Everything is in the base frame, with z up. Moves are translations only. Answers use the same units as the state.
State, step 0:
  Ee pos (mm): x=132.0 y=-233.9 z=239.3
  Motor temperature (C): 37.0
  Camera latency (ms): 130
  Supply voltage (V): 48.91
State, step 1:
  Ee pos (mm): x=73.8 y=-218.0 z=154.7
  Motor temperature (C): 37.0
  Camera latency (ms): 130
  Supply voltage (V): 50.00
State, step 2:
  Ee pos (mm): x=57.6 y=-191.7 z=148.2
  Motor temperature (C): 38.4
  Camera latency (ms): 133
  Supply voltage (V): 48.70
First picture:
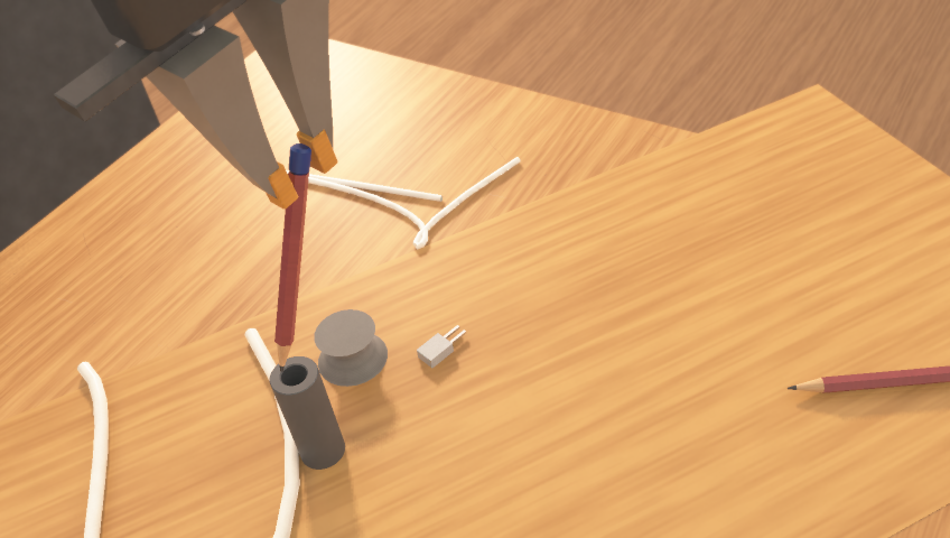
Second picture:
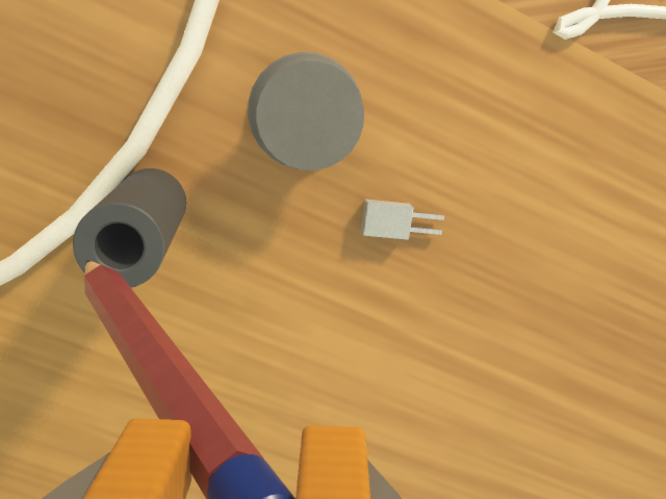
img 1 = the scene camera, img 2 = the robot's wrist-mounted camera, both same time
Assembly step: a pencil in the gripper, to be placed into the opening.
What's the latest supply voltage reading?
48.70 V
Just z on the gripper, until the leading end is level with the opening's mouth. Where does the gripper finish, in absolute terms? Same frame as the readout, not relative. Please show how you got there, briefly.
Now at x=57.6 y=-191.7 z=148.2
Move by x=0.0 y=0.0 z=-8.4
x: 57.6 + 0.0 = 57.6
y: -191.7 + 0.0 = -191.7
z: 148.2 - 8.4 = 139.8
Answer: x=57.6 y=-191.7 z=139.8
